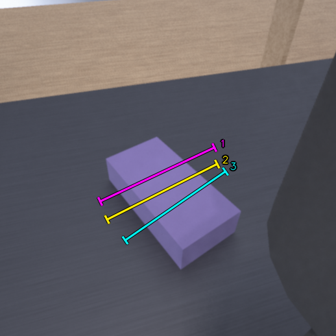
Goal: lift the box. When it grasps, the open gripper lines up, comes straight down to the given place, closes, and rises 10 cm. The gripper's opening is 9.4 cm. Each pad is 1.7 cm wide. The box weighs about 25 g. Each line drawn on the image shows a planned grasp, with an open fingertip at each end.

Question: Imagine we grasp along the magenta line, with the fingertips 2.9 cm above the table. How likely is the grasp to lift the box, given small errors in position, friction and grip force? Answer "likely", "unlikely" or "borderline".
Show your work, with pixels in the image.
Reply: Open fingertips: [100, 201] and [214, 147]
Way in: clear.
Between the pads: nothing. They close 0.6 cm short of it.
Answer: unlikely
